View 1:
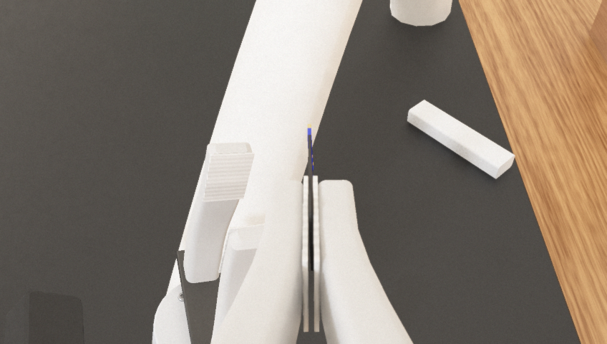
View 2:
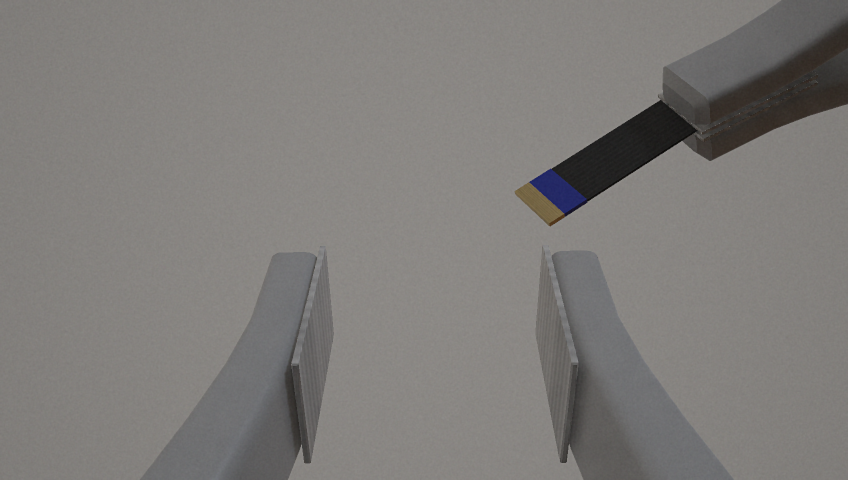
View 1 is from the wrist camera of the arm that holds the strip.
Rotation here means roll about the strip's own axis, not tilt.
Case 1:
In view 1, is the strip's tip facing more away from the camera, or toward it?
Away

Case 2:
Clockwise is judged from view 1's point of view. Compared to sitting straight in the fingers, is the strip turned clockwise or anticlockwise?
Anticlockwise
